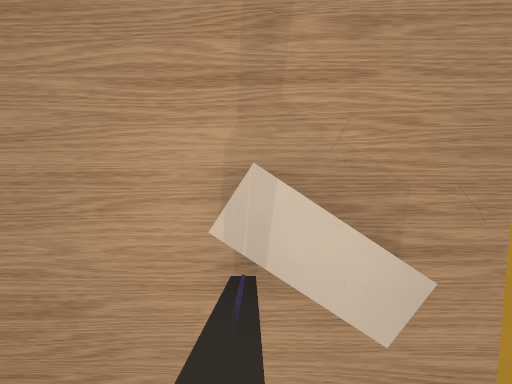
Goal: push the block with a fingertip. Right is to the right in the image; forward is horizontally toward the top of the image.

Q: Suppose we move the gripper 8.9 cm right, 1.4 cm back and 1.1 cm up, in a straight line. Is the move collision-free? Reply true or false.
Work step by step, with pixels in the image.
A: Path of the gripper's tip: [243, 285] to [413, 326]
Height above the table: 0.5 cm to 1.6 cm
After 3.0 cm, a finger hits the block at [318, 304].
Answer: false
